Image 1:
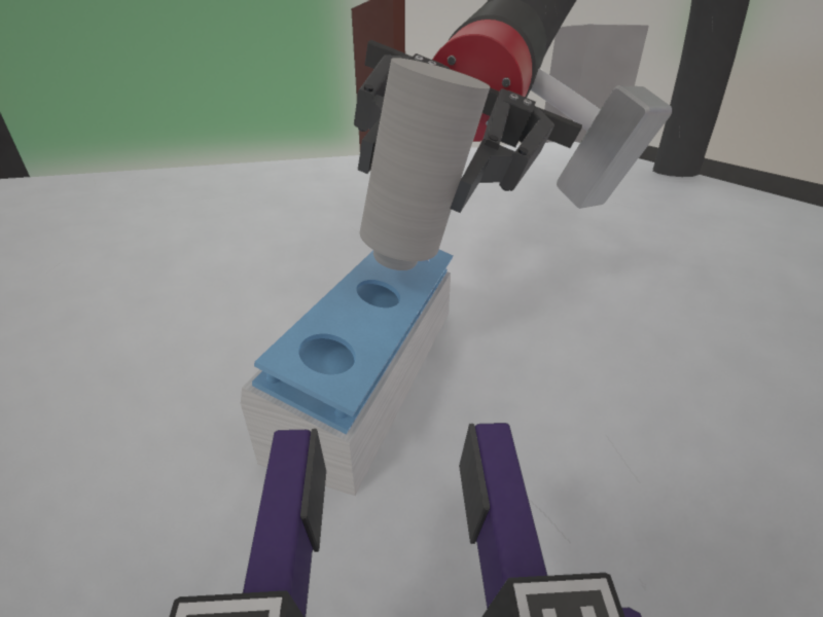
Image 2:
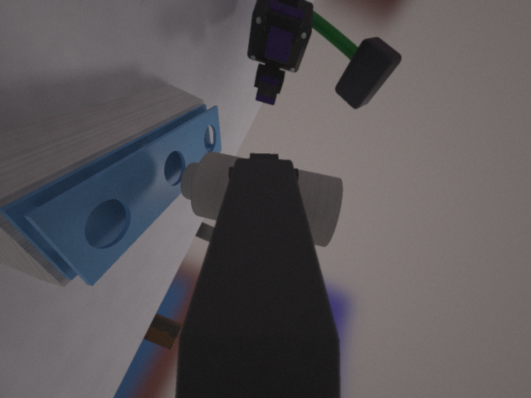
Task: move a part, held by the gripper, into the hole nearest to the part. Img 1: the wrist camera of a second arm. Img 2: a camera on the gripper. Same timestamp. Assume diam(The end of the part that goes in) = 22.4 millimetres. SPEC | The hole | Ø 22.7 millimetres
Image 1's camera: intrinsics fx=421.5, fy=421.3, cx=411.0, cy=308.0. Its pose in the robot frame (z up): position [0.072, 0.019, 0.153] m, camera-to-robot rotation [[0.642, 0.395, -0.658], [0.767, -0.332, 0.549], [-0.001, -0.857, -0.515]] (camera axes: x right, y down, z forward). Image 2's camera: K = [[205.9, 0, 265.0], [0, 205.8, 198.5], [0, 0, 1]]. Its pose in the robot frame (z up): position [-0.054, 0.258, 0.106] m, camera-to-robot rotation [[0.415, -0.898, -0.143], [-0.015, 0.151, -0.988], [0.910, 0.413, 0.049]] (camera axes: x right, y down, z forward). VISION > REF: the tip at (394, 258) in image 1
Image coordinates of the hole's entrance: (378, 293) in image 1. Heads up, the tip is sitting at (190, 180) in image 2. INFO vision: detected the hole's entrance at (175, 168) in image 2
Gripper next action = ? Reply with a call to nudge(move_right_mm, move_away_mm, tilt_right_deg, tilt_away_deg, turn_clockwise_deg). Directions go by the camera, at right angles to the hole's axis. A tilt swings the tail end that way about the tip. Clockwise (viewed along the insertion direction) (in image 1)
nudge(-2.4, -9.8, 4, 0, 0)
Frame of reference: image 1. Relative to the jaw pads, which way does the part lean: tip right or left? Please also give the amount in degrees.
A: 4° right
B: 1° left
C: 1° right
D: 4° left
A
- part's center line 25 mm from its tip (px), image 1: (406, 212)
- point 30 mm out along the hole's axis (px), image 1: (394, 241)
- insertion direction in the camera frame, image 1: [-0.29, 0.76, 0.58]
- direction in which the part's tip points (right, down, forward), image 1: [-0.23, 0.78, 0.58]
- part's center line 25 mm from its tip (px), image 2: (230, 189)
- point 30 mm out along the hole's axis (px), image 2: (219, 175)
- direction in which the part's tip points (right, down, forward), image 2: [-0.97, -0.22, 0.11]
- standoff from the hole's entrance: 16.1 mm
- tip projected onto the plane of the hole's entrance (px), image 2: (166, 176)
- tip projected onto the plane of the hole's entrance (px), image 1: (386, 284)
